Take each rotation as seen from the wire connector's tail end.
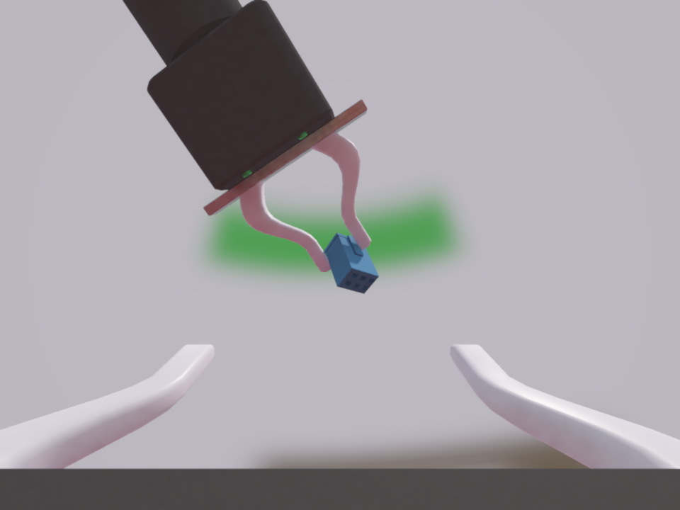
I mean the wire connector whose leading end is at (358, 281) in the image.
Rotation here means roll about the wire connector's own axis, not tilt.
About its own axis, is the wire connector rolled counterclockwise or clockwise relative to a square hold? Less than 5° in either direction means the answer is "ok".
clockwise
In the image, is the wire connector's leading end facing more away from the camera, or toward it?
toward
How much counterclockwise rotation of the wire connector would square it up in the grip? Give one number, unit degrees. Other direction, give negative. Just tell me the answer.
28
